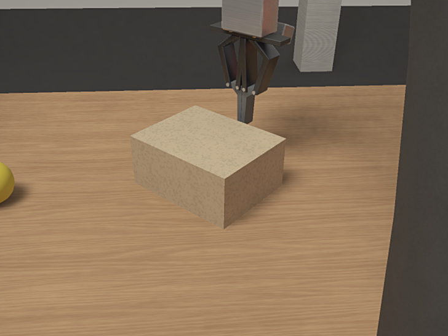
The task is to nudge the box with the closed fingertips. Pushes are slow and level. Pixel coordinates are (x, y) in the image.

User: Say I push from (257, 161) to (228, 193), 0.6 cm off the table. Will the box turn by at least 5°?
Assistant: Yes.
